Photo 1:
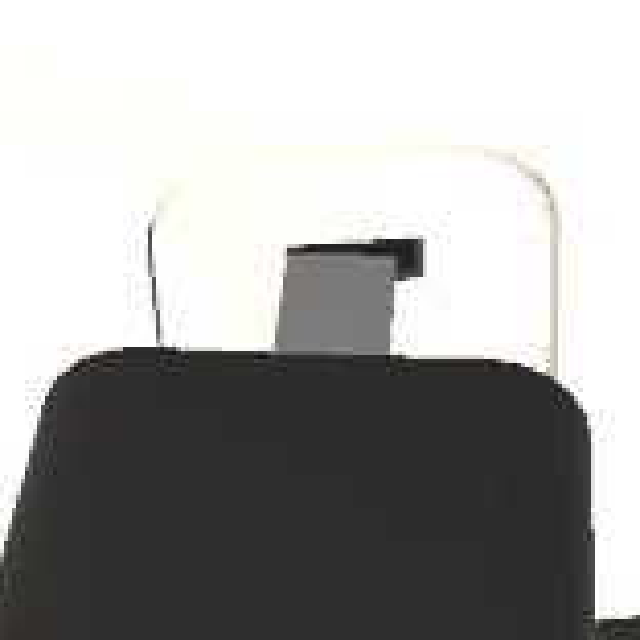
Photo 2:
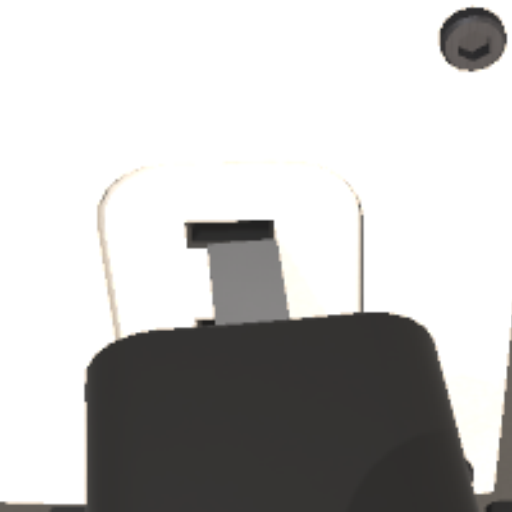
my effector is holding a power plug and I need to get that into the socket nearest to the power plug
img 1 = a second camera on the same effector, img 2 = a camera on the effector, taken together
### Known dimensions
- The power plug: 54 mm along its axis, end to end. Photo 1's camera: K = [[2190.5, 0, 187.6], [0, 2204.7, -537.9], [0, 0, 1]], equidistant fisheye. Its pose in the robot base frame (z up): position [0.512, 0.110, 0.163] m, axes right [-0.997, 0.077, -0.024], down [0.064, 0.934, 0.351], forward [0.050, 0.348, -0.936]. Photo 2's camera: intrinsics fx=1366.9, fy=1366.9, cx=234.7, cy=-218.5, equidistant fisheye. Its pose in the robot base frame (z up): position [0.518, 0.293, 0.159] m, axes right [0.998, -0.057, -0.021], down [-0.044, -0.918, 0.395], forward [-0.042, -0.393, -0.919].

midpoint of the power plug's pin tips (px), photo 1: (343, 340)
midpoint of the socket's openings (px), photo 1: (358, 340)
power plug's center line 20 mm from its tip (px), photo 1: (315, 588)
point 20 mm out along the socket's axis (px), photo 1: (372, 592)
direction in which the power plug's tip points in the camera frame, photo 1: [0.13, -0.33, 0.94]
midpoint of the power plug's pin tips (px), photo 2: (244, 292)
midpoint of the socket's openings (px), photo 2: (234, 283)
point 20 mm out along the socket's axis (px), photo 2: (229, 447)
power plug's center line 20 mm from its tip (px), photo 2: (265, 460)
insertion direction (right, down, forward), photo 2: [0.02, -0.39, 0.92]
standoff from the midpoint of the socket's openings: 0.6 mm
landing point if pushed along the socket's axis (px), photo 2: (244, 288)
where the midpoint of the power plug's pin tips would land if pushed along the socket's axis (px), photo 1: (343, 333)
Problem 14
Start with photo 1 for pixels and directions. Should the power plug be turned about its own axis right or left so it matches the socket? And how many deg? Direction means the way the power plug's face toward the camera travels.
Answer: left, 1 deg
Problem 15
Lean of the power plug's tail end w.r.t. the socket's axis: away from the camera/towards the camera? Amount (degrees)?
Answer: towards, 2 deg
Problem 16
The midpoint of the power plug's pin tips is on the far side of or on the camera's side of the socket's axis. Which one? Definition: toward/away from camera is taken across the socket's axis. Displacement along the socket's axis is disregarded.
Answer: camera's side
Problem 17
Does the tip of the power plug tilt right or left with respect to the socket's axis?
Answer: right
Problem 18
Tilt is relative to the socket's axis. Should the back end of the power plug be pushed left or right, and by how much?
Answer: Right, 6°
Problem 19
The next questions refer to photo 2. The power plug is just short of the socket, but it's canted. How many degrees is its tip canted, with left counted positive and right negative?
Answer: +6°
